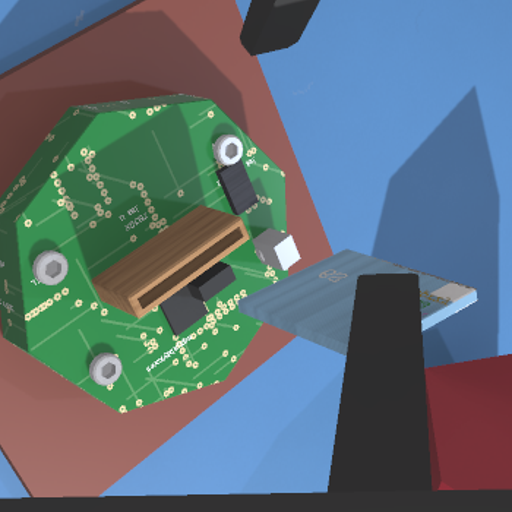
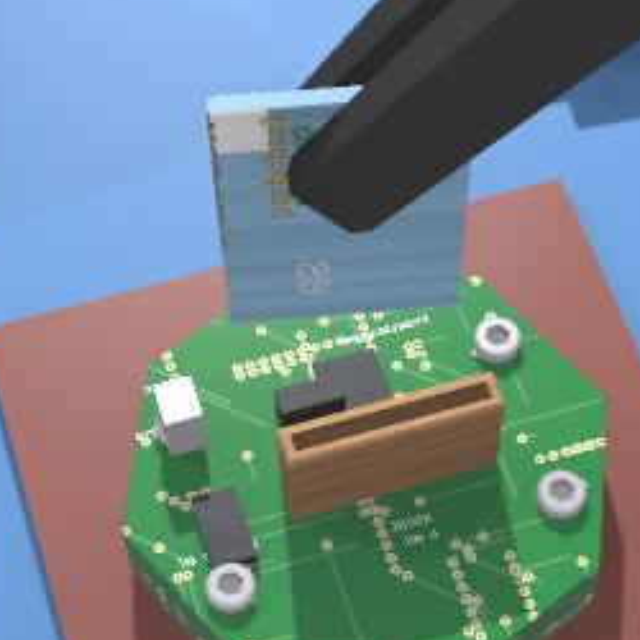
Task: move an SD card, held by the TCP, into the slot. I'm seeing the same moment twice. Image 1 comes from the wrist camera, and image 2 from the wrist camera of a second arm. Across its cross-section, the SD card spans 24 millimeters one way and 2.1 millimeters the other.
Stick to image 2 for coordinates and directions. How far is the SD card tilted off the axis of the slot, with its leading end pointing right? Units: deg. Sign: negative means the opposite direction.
0.0
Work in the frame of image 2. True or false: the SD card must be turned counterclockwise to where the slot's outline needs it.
True
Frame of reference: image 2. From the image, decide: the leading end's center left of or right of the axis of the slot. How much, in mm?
left, 5.5 mm
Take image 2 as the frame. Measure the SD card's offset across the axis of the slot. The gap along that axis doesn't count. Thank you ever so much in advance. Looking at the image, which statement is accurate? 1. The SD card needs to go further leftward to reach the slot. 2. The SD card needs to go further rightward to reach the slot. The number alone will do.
2
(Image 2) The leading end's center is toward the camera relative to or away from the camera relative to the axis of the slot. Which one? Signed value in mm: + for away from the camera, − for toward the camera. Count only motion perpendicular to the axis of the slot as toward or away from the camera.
-1.4
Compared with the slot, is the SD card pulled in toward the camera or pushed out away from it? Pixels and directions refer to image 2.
Pulled in
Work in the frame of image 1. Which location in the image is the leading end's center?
[294, 279]
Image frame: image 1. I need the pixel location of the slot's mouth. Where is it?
[192, 266]
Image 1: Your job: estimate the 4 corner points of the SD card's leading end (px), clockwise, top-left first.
[236, 300], [345, 248], [347, 259], [238, 311]
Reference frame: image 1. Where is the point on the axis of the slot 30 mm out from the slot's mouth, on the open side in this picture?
[291, 304]
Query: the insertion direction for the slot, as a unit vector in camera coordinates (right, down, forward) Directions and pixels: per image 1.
[-0.67, -0.19, 0.71]
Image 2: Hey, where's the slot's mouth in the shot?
[391, 416]
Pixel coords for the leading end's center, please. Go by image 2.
[343, 307]
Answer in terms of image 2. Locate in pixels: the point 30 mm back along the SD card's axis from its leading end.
[340, 110]
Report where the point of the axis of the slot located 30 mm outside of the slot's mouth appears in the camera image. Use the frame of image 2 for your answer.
[396, 260]
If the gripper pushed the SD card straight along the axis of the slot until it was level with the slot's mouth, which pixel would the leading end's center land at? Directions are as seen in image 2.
[344, 426]
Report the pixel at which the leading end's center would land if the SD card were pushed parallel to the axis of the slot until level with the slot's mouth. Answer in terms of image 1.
[216, 251]
